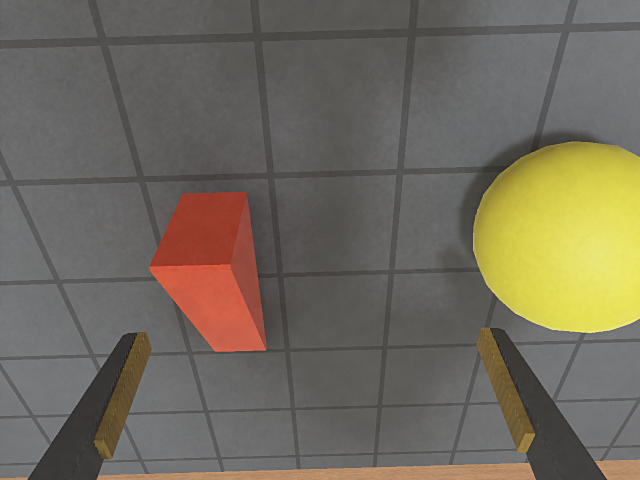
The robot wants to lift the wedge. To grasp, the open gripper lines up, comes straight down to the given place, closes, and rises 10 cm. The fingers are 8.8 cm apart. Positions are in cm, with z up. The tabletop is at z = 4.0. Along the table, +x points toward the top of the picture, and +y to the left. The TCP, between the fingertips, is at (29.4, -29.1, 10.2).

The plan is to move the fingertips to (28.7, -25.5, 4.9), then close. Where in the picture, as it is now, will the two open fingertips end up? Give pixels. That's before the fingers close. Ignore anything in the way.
(96, 246) and (336, 244)

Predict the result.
It's held firmly, and lifts cleanly.

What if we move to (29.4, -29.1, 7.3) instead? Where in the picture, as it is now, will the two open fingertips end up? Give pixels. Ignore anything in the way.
(175, 270) and (451, 267)

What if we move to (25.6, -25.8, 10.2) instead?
(70, 424) and (350, 420)

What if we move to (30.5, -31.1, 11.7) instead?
(206, 357) and (591, 352)

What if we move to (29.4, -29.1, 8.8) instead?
(163, 303) and (463, 299)

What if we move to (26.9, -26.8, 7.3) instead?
(123, 326) and (374, 323)

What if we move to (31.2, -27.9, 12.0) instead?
(52, 346) and (465, 341)

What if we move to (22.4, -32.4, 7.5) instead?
(288, 409) and (505, 405)

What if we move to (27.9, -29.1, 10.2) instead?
(161, 376) and (467, 372)
